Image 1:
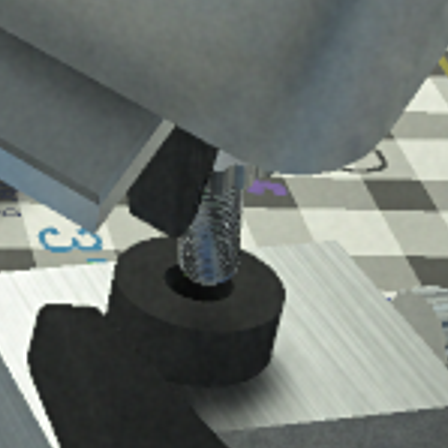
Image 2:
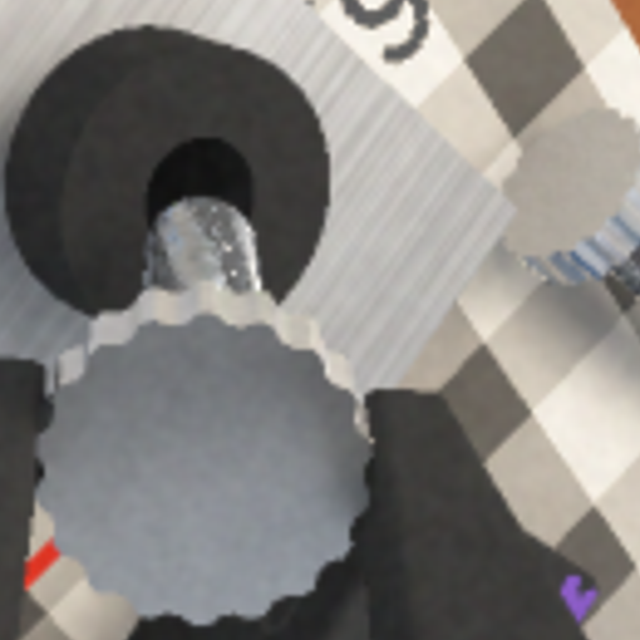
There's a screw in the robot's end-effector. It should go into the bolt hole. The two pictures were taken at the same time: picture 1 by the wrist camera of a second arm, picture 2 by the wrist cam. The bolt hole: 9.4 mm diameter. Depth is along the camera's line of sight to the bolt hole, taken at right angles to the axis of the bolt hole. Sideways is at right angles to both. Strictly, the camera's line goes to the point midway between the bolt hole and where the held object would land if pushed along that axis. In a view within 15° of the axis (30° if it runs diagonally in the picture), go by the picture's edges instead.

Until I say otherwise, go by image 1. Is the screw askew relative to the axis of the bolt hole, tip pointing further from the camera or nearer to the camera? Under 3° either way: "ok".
further

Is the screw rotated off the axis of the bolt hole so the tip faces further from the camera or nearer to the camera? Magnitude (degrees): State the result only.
29.5° further

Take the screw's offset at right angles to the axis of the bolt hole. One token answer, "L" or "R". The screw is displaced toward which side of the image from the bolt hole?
R

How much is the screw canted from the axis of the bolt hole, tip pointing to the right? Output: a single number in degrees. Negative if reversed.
4.8

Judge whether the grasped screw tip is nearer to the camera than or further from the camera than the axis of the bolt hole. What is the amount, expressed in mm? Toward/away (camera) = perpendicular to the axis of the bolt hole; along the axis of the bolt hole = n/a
4.0 mm nearer
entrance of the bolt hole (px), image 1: (199, 281)
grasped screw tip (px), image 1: (208, 260)
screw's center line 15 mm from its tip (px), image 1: (210, 205)
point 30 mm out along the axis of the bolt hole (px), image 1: (240, 92)
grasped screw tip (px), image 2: (200, 247)
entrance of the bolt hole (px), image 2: (200, 199)
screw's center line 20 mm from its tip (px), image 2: (202, 347)
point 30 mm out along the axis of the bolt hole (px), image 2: (433, 293)
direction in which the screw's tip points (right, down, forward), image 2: [-0.04, -0.35, 0.94]
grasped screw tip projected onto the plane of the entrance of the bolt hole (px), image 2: (157, 228)
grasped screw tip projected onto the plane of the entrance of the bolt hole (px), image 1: (200, 298)

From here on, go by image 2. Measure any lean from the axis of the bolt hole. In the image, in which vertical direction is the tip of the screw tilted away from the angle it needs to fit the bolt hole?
Up
